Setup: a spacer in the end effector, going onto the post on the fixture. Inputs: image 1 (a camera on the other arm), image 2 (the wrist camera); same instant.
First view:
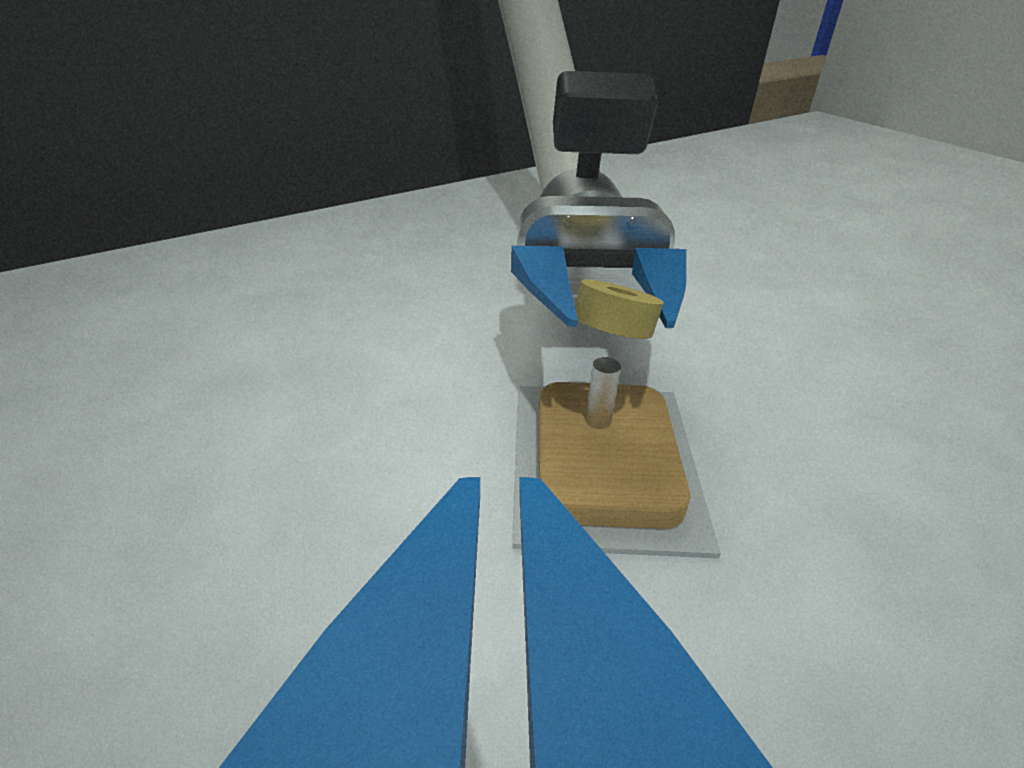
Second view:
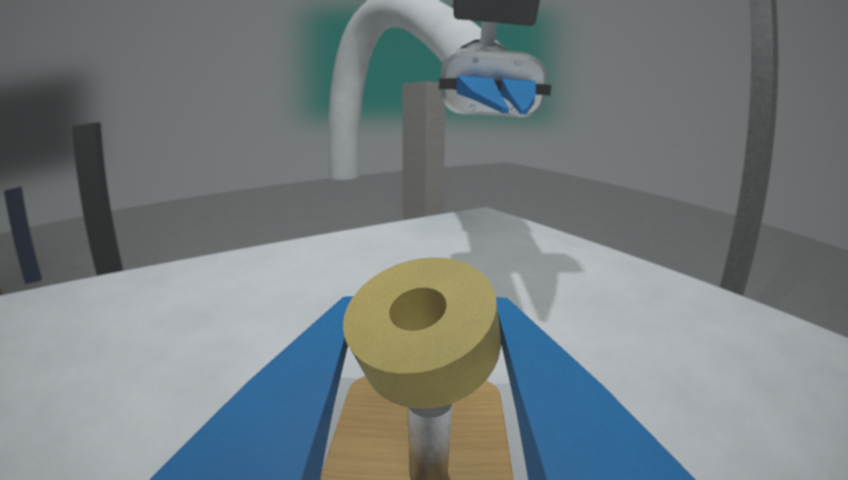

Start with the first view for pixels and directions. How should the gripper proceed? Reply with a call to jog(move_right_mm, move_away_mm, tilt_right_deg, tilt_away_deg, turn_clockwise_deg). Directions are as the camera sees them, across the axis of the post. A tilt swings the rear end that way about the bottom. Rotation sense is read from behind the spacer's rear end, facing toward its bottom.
jog(0.4, -1.7, -8, -20, 0)
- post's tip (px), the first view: (606, 365)
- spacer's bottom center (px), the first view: (612, 325)
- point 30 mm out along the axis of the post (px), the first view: (615, 310)
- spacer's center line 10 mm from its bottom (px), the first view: (618, 304)
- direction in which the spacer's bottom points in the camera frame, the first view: [-0.23, 0.92, 0.32]
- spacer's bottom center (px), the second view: (430, 347)
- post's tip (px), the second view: (429, 402)
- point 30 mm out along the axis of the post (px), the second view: (430, 316)
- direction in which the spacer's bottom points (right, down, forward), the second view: [0.20, 0.79, 0.58]
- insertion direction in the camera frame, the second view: [-0.01, 0.95, 0.31]
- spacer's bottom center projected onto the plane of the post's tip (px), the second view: (429, 406)
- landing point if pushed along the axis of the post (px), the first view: (606, 363)
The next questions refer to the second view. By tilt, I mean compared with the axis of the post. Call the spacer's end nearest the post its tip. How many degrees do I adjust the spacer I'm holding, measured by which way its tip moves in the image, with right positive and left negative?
-12°
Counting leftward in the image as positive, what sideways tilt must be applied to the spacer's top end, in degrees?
-12°
